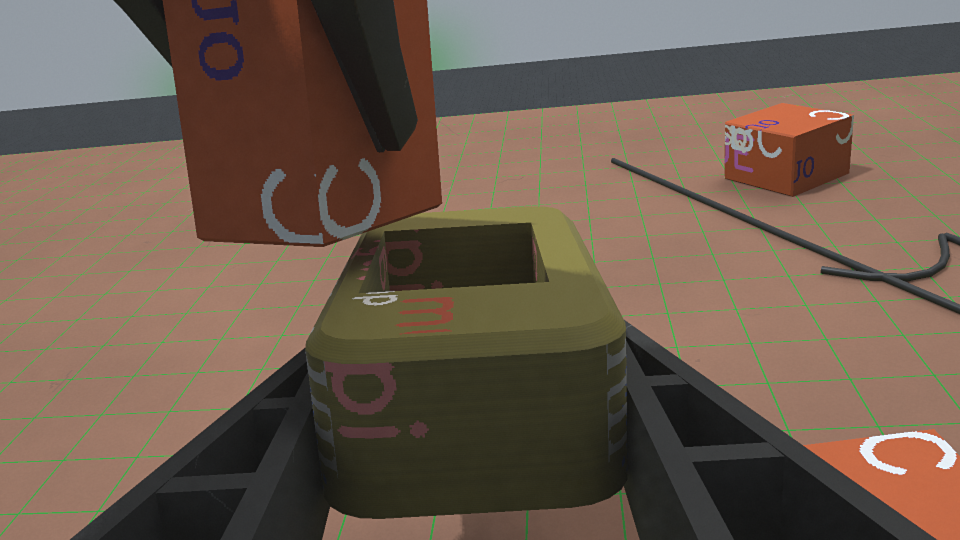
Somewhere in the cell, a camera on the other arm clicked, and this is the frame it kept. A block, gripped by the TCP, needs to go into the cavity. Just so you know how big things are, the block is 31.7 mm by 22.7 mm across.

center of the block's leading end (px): (328, 223)
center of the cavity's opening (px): (455, 253)
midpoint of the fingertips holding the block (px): (322, 138)
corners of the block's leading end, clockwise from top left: (203, 241), (332, 205), (437, 207), (322, 247)
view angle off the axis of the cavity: 75°
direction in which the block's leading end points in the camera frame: [0.06, 0.97, 0.23]
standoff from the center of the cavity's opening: 5.2 mm
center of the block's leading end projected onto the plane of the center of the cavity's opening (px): (331, 255)
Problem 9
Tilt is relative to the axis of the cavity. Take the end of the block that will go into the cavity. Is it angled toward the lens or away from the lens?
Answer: Toward the lens
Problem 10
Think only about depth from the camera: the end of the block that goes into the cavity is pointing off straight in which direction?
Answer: Toward the camera
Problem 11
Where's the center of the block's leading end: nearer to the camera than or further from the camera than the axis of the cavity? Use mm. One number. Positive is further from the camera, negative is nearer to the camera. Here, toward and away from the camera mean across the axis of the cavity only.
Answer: 5.1
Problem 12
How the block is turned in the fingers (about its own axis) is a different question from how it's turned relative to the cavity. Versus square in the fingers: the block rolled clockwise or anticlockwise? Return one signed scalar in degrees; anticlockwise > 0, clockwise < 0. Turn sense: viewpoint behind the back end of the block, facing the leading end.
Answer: 0
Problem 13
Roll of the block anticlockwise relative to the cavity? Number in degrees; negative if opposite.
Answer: -28
